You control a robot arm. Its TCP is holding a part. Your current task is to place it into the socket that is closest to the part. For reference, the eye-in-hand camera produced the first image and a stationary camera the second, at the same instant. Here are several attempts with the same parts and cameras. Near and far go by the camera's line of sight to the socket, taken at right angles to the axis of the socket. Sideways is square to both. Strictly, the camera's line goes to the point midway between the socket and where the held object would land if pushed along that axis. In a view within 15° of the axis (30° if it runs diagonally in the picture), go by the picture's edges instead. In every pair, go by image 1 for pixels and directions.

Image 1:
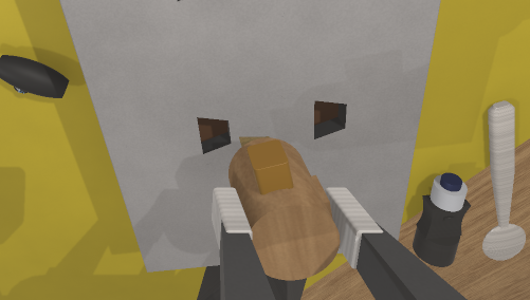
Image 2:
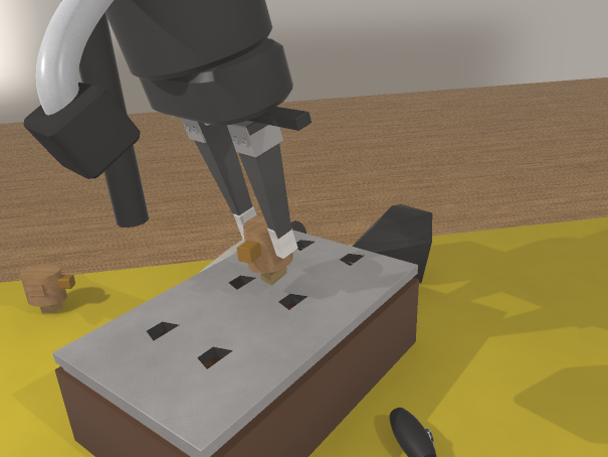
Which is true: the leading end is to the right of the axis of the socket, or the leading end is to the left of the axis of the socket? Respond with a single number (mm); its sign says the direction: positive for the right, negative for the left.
14
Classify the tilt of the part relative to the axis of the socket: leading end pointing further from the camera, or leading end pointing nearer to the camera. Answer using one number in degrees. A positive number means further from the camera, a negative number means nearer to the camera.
1
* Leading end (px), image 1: [257, 150]

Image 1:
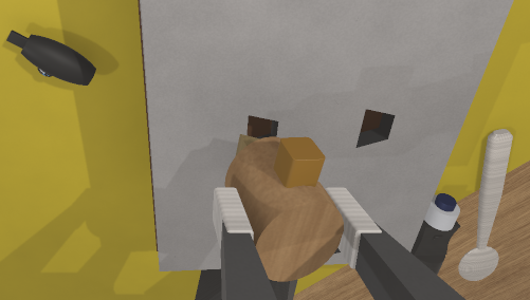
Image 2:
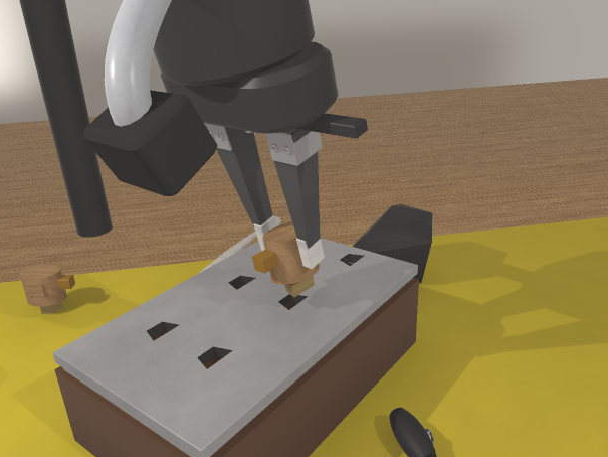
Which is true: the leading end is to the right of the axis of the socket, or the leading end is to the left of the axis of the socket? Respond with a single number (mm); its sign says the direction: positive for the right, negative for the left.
-7
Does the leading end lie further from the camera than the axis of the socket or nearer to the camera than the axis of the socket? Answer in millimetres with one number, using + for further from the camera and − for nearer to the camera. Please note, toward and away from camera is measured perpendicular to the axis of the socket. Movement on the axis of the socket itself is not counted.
-4
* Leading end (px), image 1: [249, 152]

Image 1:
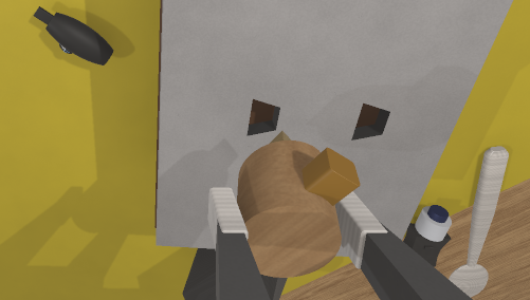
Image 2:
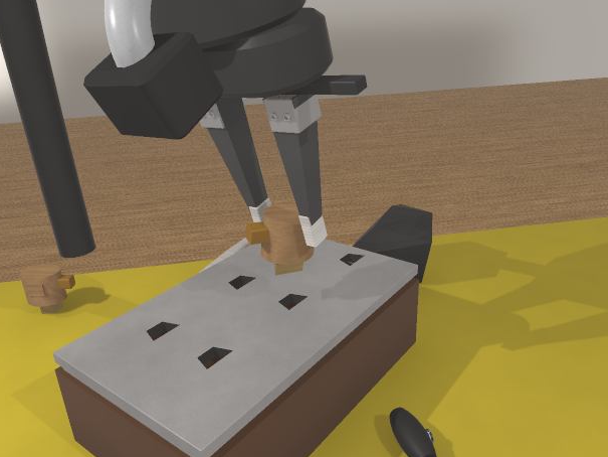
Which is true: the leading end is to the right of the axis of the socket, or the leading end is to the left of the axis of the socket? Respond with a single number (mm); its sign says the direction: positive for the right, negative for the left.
1
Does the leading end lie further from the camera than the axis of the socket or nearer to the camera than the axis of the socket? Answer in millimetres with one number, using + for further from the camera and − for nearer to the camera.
-3
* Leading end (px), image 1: [279, 151]

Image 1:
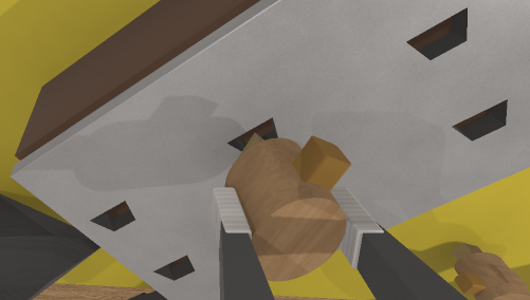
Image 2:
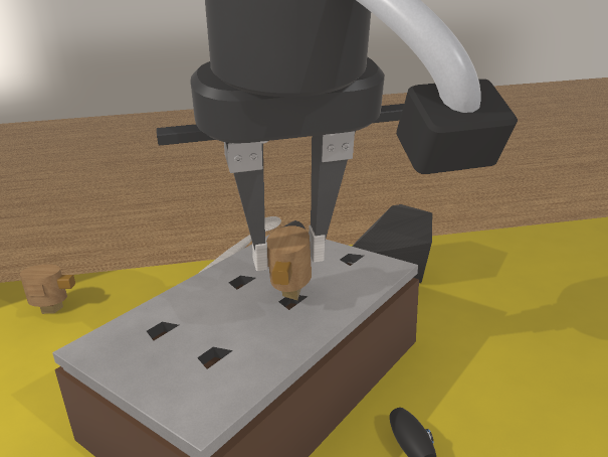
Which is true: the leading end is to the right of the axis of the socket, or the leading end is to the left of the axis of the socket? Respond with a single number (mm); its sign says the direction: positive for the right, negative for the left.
-3
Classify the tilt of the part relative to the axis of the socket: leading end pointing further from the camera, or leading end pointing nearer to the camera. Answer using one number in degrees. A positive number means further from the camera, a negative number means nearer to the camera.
4
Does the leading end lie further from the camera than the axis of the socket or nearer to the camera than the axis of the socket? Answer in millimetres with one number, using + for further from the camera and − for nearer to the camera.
3
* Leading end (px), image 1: [254, 154]

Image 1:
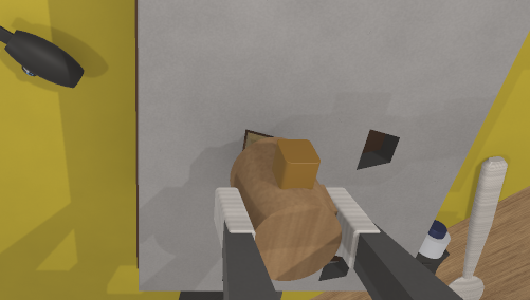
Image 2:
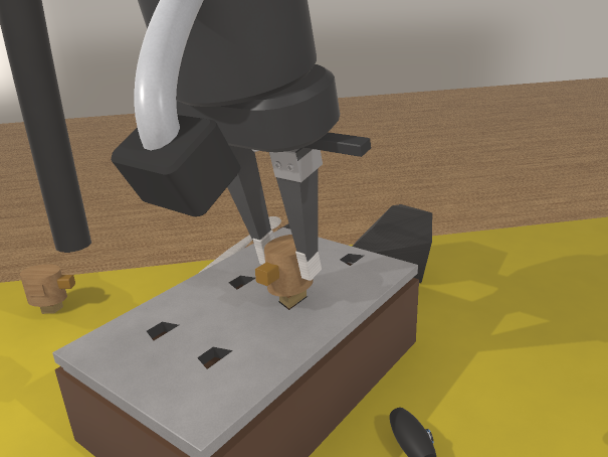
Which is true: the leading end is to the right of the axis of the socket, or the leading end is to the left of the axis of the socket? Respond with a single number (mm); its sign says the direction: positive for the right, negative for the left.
0
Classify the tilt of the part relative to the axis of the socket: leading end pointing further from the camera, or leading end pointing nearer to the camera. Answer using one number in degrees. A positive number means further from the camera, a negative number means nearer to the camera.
0
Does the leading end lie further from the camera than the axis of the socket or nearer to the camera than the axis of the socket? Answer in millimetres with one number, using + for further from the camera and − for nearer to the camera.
0
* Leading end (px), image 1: [258, 150]

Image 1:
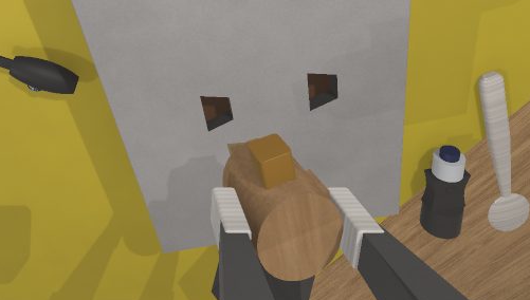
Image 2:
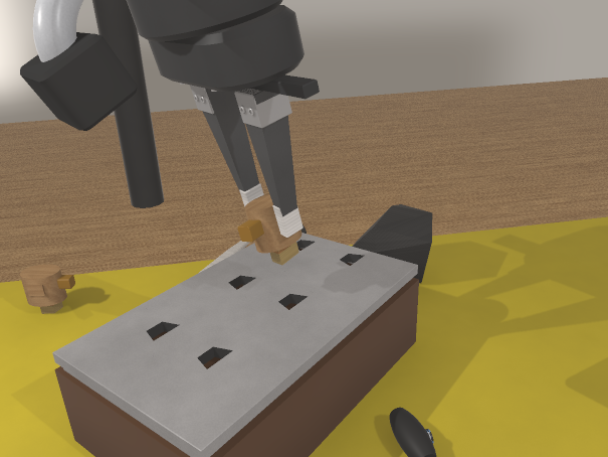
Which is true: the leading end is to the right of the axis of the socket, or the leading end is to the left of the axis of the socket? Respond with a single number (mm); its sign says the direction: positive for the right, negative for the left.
5
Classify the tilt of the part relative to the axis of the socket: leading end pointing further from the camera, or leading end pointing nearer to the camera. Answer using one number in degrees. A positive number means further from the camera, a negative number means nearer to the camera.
4
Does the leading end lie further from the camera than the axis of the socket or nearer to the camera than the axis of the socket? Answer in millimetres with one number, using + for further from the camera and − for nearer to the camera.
2
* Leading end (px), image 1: [244, 157]
